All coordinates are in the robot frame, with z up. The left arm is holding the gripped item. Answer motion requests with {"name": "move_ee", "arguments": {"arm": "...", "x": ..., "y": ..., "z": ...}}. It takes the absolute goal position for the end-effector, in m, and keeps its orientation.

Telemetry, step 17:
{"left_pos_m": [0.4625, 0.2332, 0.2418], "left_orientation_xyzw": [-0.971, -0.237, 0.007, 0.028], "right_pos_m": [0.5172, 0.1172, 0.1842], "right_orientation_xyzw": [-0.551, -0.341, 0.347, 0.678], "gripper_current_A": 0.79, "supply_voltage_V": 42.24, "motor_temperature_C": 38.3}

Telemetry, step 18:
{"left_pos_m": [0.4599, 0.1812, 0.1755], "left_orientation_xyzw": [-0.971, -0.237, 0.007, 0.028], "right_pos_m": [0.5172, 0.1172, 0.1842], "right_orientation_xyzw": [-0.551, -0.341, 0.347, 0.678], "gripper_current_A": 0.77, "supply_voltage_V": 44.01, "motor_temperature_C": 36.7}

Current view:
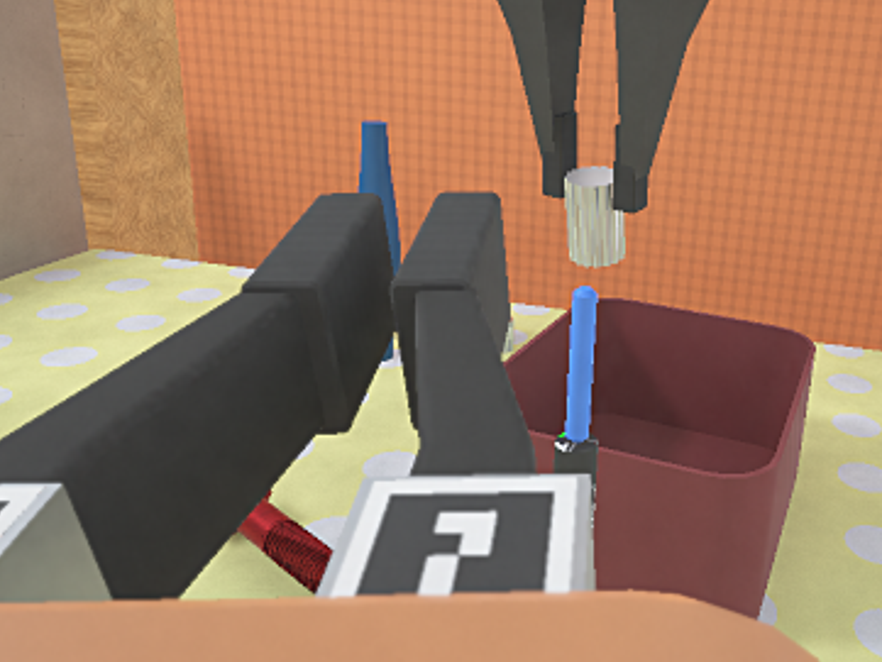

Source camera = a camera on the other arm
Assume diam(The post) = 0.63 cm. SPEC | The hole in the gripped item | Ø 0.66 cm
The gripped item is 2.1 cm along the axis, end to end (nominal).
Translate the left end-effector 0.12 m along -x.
{"name": "move_ee", "arguments": {"arm": "left", "x": 0.3399, "y": 0.1812, "z": 0.1755}}
